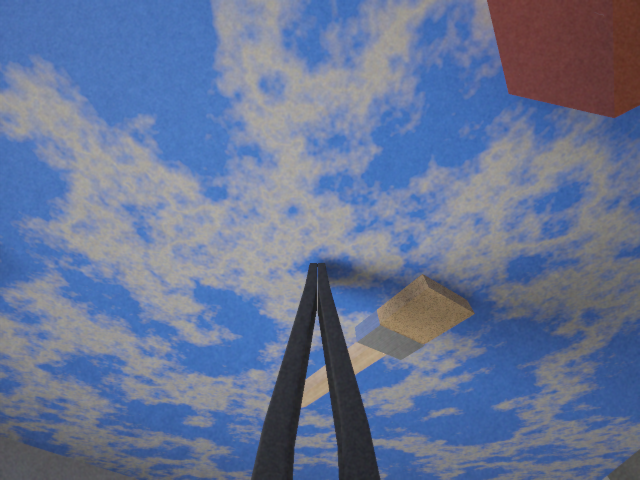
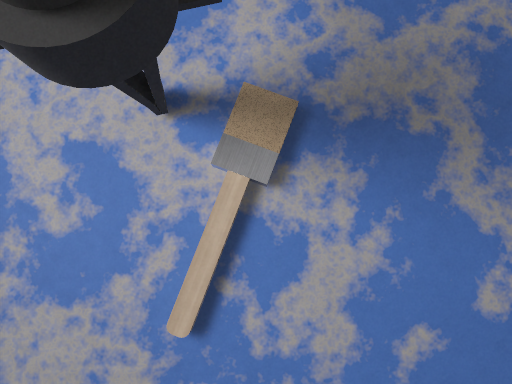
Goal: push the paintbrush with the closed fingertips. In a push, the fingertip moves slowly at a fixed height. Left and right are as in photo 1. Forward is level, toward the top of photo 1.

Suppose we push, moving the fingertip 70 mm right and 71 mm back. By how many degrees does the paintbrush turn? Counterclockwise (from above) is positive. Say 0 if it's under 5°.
-22

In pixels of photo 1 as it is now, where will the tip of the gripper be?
(405, 339)

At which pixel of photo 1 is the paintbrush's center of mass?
(372, 347)

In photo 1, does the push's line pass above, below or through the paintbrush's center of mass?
Above it

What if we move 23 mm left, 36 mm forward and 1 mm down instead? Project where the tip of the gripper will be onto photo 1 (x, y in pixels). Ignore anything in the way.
(274, 228)
